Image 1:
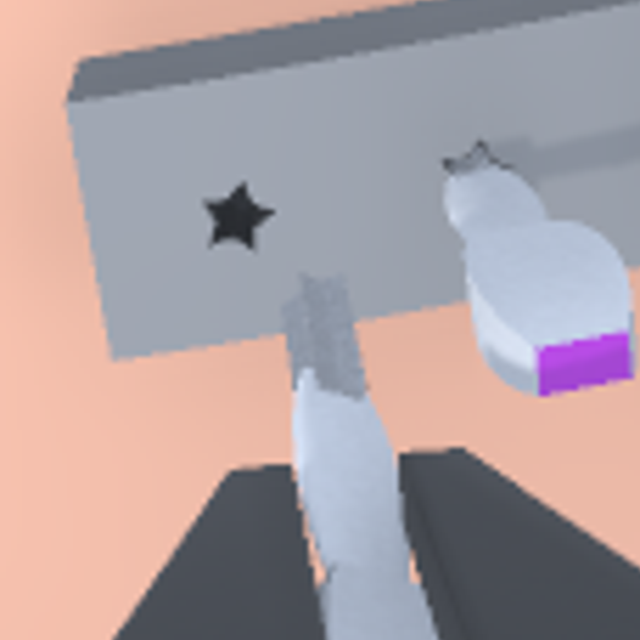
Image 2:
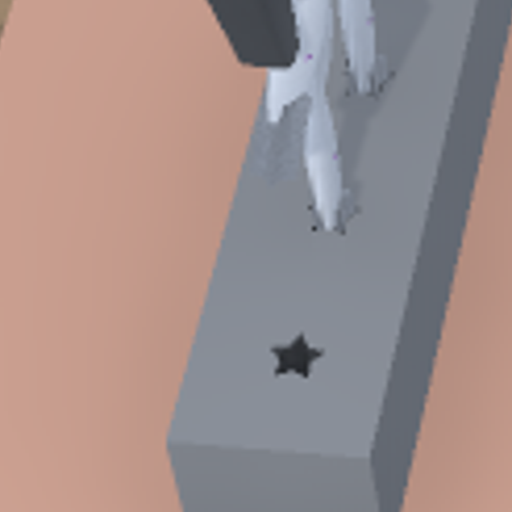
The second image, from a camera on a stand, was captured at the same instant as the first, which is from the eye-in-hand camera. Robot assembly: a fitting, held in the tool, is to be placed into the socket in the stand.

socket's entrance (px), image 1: (237, 218)
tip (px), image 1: (317, 297)
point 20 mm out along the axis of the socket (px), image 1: (244, 302)
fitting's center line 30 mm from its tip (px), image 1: (373, 617)
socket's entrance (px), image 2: (296, 357)
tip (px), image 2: (273, 171)
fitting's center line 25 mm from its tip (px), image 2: (306, 1)
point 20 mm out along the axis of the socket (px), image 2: (269, 225)
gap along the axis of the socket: 22.2 mm
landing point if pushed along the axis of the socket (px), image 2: (303, 319)
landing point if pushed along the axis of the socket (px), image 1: (298, 204)
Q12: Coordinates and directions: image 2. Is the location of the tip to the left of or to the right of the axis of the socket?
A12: right
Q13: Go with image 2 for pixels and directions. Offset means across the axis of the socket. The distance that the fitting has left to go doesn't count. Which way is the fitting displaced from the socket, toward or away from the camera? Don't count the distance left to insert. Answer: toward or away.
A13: away
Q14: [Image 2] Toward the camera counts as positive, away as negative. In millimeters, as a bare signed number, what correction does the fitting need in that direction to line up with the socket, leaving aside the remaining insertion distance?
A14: 4.3
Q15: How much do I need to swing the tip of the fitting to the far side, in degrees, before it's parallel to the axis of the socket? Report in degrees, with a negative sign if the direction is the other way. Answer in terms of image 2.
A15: -5
